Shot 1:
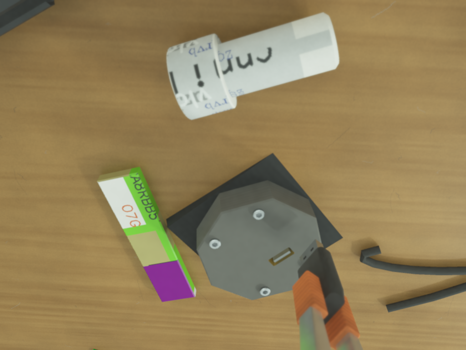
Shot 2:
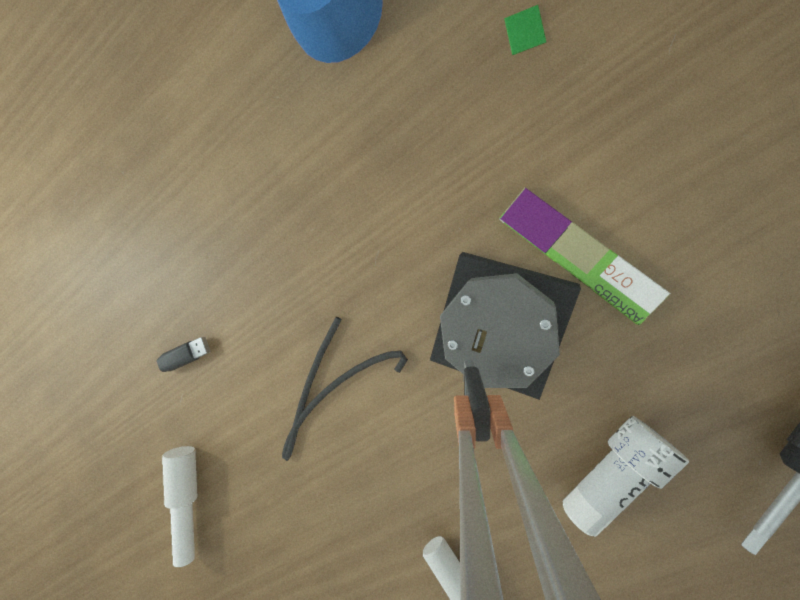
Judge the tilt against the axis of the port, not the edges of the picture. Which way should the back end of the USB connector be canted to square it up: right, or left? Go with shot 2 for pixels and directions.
It should be canted left.
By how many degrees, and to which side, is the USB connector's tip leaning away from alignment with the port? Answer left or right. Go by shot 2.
16 degrees, left
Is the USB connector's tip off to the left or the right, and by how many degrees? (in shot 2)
The left, 16°
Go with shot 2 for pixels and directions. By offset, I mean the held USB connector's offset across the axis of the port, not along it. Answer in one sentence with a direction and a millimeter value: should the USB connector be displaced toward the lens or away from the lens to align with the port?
It should be displaced 15.1 mm toward the lens.
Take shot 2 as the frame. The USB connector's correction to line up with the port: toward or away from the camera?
Toward
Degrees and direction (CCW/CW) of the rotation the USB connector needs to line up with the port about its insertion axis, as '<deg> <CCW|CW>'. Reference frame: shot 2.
17 CW
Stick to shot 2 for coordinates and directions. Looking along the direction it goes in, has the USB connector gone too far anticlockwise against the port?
Yes
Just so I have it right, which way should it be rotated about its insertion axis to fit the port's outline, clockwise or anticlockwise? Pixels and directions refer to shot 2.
Clockwise
